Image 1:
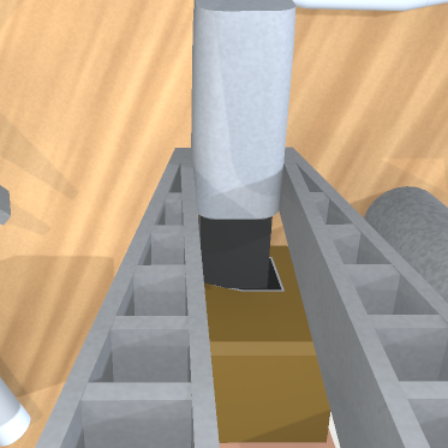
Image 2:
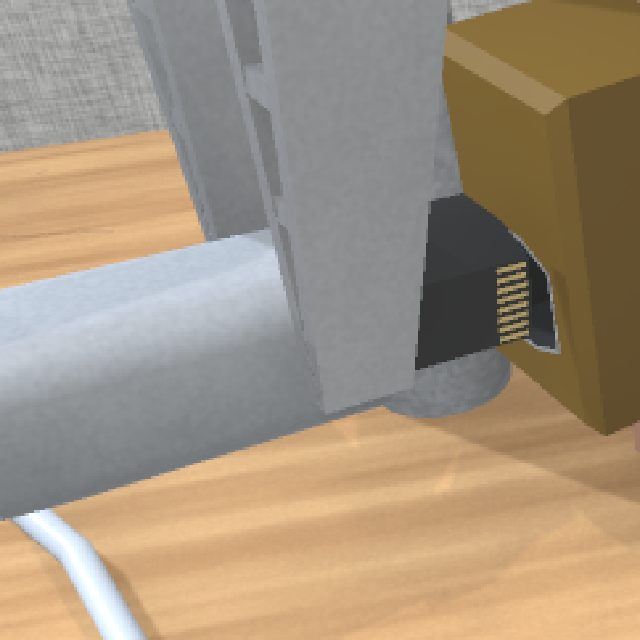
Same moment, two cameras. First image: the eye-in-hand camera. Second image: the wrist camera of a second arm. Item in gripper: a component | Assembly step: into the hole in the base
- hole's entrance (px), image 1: [245, 273]
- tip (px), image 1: [230, 268]
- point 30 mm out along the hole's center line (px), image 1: [254, 140]
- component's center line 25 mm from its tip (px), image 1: [235, 158]
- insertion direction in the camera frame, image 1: [-0.02, 0.94, 0.34]
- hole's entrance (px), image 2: [522, 290]
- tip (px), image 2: [499, 272]
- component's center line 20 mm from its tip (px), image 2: [325, 319]
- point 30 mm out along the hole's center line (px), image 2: [274, 386]
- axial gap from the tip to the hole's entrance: 4 mm
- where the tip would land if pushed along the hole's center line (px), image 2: [534, 259]
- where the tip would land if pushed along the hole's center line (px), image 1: [229, 287]

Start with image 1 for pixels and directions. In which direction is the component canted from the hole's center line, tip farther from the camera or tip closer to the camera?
farther

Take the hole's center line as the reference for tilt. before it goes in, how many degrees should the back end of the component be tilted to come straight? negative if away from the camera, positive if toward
-7°

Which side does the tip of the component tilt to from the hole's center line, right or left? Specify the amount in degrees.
1° right

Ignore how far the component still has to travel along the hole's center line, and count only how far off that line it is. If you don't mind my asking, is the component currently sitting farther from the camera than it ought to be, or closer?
closer

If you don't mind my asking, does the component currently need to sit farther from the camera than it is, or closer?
farther

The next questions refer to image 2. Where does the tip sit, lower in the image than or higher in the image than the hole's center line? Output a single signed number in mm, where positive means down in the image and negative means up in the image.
-3

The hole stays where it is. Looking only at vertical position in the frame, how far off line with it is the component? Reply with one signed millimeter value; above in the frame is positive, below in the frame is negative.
+3 mm
